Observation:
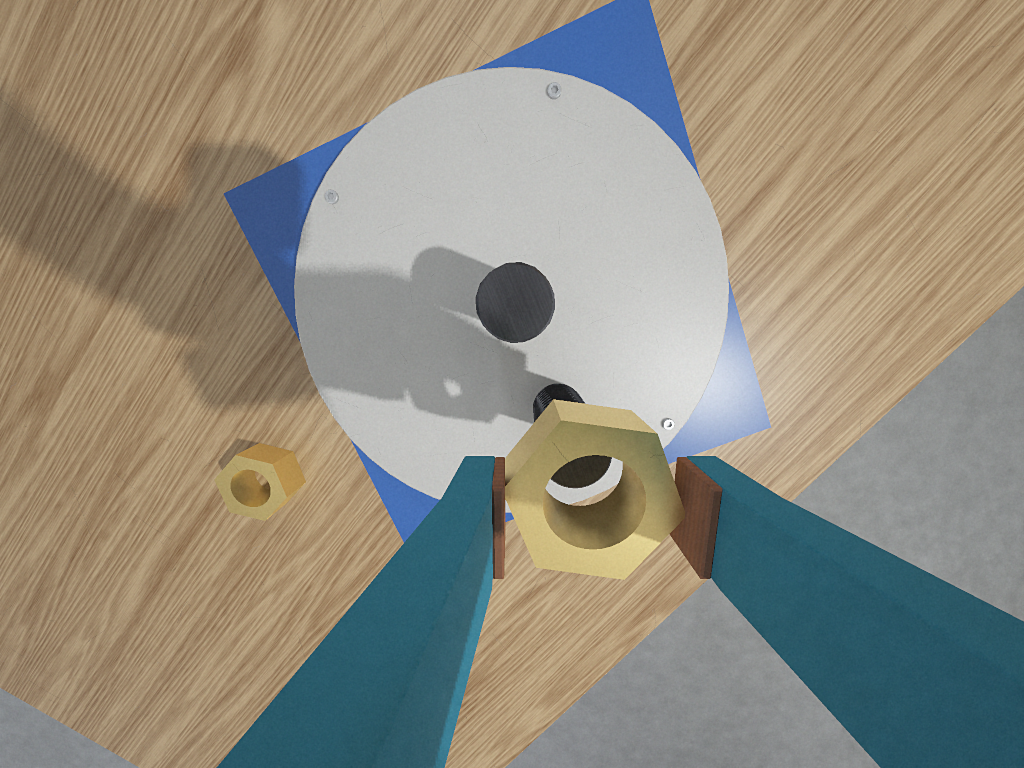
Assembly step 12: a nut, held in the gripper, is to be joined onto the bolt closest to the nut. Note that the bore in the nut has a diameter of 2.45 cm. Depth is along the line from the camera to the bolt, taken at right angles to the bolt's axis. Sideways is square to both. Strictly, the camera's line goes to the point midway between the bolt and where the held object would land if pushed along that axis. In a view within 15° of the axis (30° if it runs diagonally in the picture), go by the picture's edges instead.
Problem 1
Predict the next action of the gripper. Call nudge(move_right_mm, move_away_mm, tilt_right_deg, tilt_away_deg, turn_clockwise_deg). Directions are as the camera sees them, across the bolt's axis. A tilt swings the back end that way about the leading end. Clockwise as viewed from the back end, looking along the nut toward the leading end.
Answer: nudge(0.0, 0.0, 0, 0, 0)
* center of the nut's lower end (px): (580, 467)
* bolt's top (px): (576, 455)
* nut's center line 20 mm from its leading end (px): (593, 502)
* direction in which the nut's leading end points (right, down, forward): [0.02, -0.19, 0.98]
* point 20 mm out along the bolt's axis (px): (587, 485)
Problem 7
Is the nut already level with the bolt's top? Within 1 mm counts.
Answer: no
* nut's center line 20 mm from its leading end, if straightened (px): (593, 502)
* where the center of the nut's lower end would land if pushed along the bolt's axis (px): (576, 455)
